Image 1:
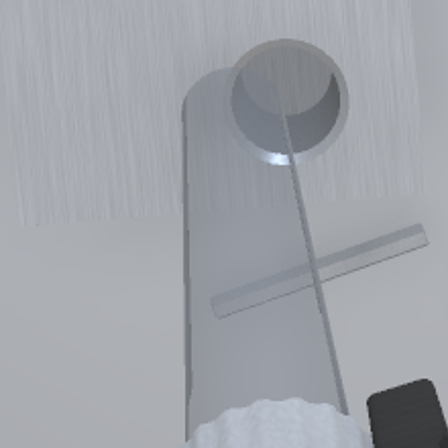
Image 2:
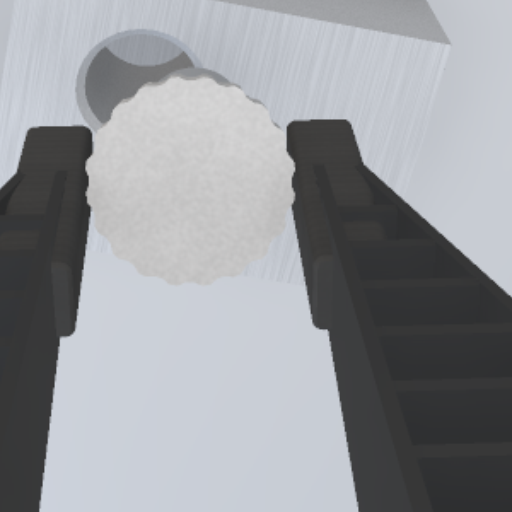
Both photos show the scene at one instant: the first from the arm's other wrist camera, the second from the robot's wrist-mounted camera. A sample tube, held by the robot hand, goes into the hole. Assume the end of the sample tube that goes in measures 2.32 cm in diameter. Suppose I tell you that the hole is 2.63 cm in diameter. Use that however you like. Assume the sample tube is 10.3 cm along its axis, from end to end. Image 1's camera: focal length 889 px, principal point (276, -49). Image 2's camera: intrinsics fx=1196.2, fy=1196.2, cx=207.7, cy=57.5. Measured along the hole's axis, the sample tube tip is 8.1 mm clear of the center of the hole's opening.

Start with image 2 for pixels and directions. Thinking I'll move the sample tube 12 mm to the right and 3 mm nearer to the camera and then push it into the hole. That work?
Not yet. That move goes the wrong way. Tilt the sample tube's back end 21 deg further from the camera, pivoting on its leading end. Shift the sample tube 12 mm to the left and 3 mm nearer to the camera. Then guide it straight in.
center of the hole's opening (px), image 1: (285, 102)
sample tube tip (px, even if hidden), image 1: (232, 109)
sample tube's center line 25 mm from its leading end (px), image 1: (239, 174)
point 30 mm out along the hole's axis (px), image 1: (285, 131)
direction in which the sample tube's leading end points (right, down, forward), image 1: [-0.11, -0.36, 0.93]
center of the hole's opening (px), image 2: (141, 91)
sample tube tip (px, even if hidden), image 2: (194, 119)
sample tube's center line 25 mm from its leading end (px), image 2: (193, 129)
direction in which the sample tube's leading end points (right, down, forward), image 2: [-0.01, -0.03, 1.00]
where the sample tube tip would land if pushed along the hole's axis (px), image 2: (193, 103)
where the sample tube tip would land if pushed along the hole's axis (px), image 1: (234, 102)
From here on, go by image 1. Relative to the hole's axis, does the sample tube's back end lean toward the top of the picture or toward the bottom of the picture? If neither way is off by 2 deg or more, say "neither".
down
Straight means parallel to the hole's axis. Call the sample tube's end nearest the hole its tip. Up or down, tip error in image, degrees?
Up 19°
